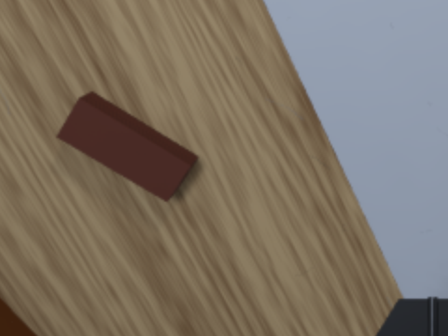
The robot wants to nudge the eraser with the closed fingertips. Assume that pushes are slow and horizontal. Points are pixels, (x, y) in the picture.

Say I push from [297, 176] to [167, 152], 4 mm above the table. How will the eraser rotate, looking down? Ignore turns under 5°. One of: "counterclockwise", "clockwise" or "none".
none
